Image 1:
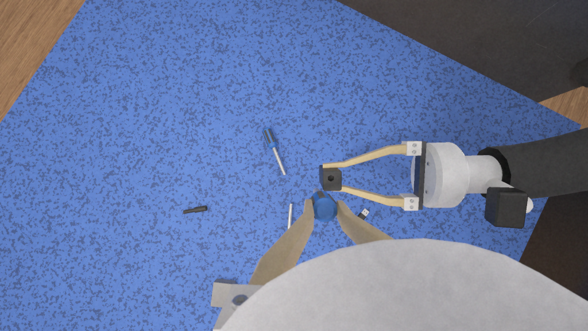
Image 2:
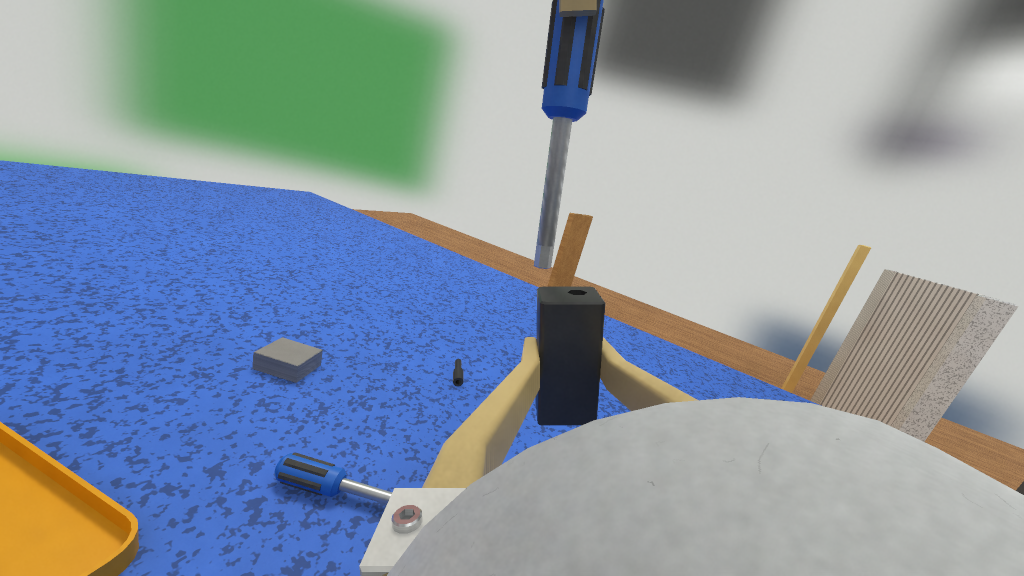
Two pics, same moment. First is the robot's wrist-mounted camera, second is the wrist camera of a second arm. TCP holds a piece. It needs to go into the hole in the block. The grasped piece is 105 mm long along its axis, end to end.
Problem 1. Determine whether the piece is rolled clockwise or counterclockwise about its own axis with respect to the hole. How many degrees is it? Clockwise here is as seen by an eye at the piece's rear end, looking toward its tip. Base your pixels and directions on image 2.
0 deg
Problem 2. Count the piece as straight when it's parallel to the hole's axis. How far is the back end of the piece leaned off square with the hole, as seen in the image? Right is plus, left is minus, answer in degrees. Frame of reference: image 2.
6°
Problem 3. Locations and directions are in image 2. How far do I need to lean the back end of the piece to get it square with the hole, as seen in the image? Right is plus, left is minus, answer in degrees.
-6°
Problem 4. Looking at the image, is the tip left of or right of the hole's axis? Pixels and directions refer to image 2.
Left
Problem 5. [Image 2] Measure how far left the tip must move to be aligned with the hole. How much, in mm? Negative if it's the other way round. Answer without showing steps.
-15.1
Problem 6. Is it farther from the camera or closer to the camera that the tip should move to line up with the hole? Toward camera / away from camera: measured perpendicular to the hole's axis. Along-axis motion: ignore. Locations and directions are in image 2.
Closer
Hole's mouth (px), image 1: (330, 178)
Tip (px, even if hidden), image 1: (316, 190)
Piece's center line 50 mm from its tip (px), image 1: (319, 197)
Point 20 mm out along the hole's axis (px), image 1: (333, 181)
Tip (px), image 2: (542, 267)
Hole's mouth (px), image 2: (577, 292)
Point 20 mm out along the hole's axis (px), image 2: (579, 243)
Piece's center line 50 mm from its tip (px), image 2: (558, 147)
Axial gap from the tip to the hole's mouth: 6.2 mm
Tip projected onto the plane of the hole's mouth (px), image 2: (542, 280)
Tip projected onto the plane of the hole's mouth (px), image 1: (315, 189)
